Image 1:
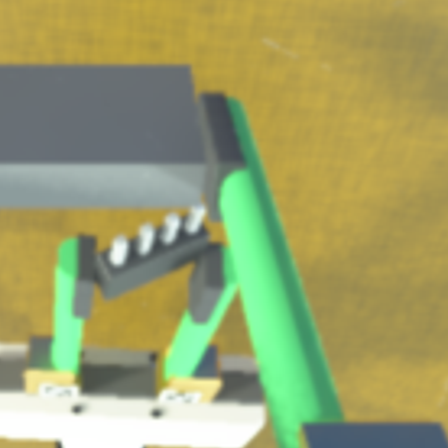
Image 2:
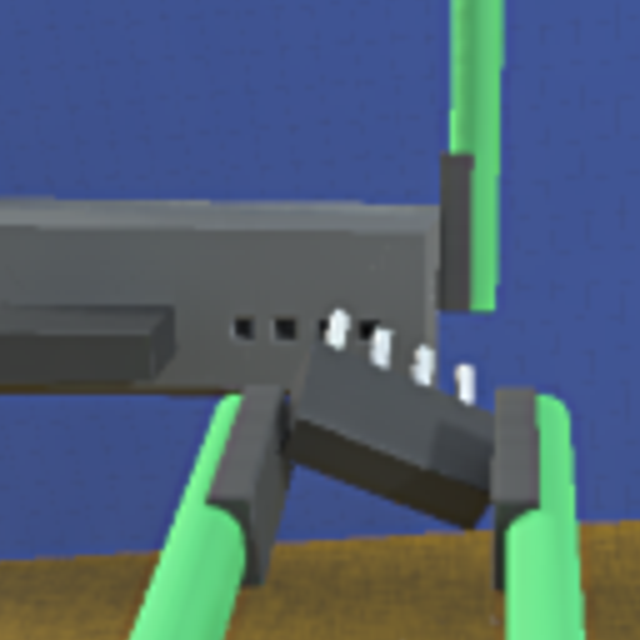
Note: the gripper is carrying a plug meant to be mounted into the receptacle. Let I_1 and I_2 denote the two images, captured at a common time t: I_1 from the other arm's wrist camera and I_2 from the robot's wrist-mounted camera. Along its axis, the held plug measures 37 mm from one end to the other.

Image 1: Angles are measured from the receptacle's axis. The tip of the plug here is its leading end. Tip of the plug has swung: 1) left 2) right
2
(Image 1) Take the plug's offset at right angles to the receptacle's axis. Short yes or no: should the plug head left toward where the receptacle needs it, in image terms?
Yes
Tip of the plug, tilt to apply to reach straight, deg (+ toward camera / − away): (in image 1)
-17.7°
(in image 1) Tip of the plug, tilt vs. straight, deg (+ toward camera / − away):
17.7°
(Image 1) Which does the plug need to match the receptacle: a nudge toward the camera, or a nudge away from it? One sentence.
It needs a nudge away from the camera.
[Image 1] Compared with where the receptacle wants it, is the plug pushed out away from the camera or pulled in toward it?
Pulled in
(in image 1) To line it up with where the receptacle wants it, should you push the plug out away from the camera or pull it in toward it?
Push out
